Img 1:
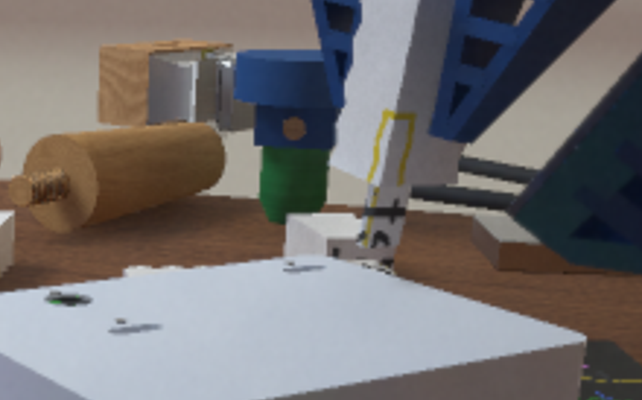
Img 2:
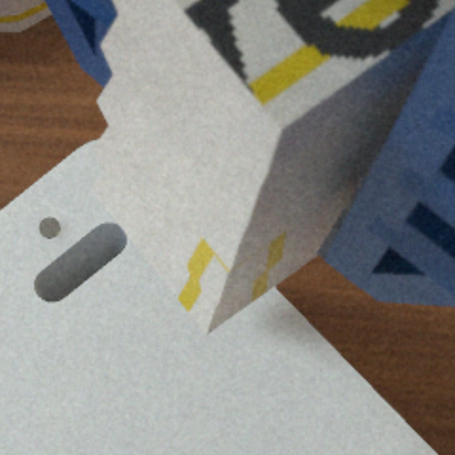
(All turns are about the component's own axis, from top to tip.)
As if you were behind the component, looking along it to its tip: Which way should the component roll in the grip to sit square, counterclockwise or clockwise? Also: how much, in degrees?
counterclockwise, 12.6 degrees
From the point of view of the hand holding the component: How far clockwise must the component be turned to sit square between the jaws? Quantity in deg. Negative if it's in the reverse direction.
-12.6
